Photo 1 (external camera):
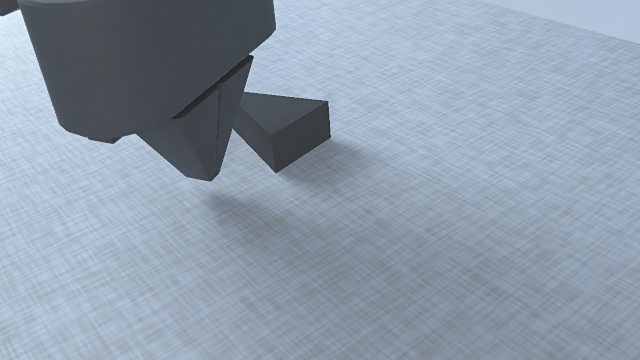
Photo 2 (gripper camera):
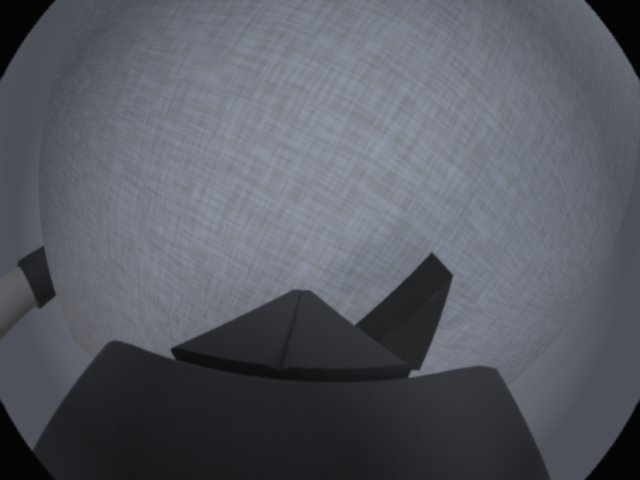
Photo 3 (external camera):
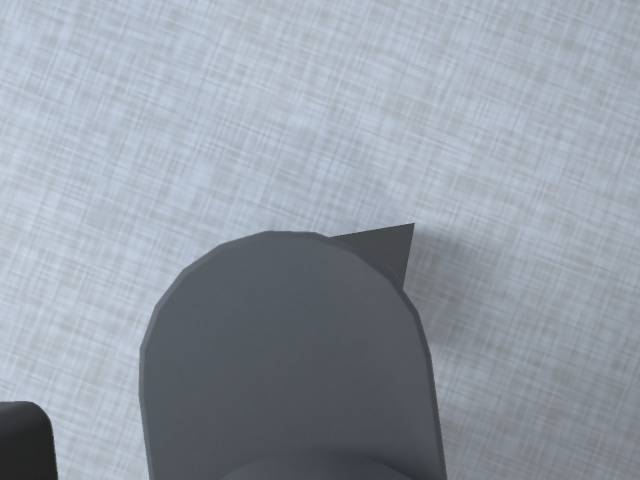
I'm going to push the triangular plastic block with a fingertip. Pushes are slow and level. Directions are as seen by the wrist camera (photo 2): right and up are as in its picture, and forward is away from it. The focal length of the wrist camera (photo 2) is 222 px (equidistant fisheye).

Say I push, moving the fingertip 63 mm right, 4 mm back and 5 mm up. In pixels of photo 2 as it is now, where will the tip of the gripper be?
(437, 287)

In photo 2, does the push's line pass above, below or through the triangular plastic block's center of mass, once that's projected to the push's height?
Above it

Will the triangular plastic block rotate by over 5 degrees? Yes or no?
Yes
